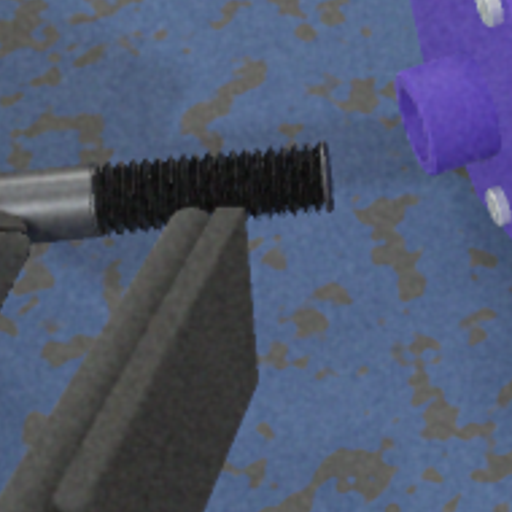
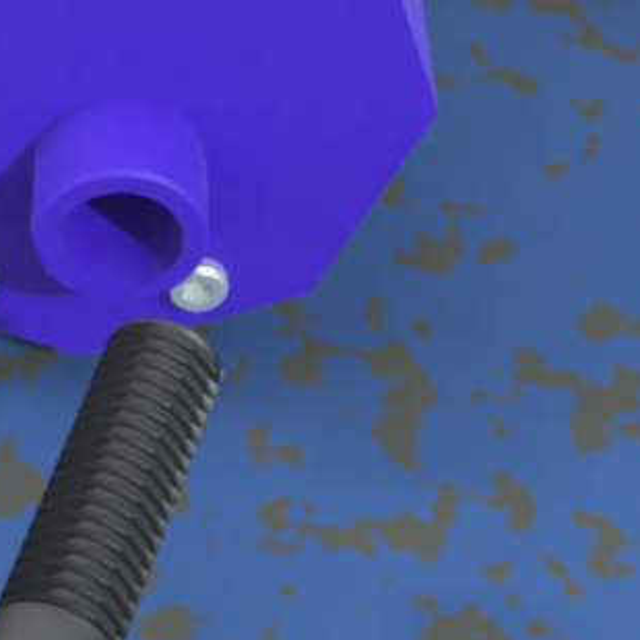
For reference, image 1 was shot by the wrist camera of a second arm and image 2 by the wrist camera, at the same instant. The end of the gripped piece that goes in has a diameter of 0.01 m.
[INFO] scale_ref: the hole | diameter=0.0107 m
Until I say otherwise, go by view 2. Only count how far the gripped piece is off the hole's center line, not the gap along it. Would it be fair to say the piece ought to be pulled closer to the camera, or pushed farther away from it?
pulled
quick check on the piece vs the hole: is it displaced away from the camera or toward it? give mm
away from the camera, 0.8 mm
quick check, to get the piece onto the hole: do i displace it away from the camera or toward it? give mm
toward the camera, 0.8 mm
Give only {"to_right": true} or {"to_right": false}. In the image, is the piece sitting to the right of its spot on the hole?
{"to_right": true}
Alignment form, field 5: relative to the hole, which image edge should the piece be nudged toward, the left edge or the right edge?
Left edge
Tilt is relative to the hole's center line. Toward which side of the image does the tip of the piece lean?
Right
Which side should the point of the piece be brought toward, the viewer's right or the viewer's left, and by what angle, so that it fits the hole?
The viewer's left, 17°
